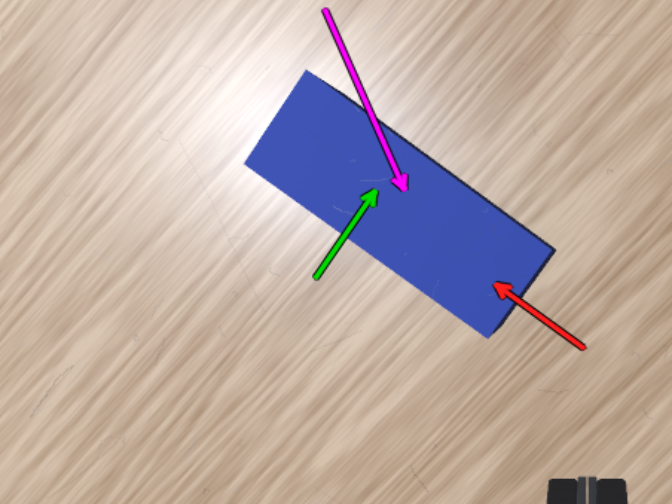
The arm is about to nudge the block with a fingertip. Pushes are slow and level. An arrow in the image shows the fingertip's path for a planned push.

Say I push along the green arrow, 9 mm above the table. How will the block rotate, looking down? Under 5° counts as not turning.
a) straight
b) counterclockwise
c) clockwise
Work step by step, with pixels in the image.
The push goes from [316, 277] to [374, 191].
In the image, it goes mostly up.
The center of mass is at [412, 210]. Projected to the push's height, it's at [417, 211].
The push's line passes left of the center of mass.
Pushing up, left of the center of mass, turns it clockwise.
Answer: c
